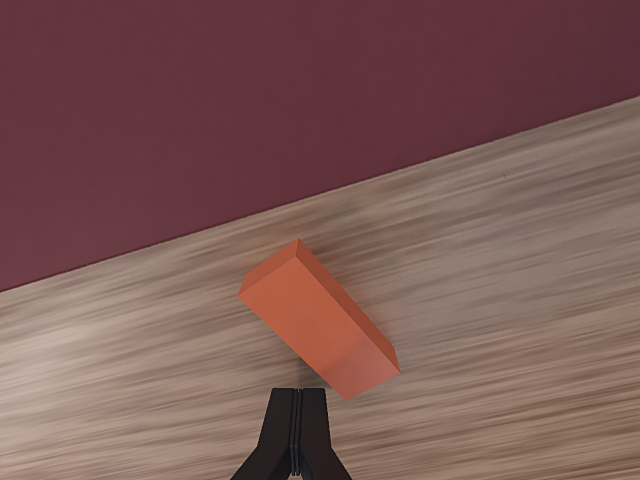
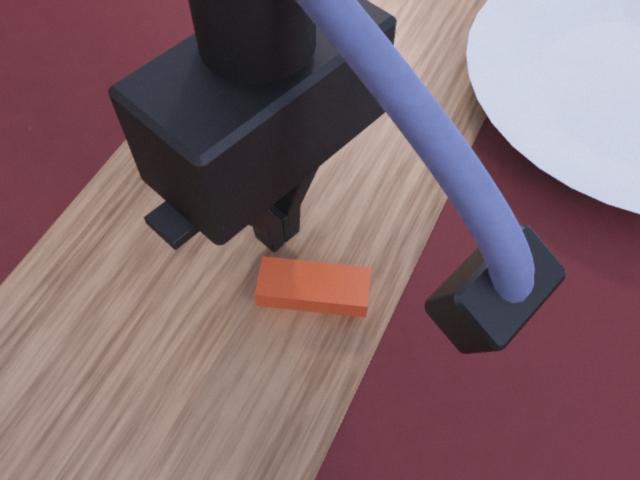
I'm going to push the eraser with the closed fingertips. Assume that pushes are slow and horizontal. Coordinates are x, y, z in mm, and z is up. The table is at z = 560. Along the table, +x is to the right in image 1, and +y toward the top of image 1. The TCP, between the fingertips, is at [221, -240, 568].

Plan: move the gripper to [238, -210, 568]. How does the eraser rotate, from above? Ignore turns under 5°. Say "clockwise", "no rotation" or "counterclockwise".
counterclockwise

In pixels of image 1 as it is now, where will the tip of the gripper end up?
[345, 342]

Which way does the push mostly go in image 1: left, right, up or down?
up

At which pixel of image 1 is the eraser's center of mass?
[323, 324]
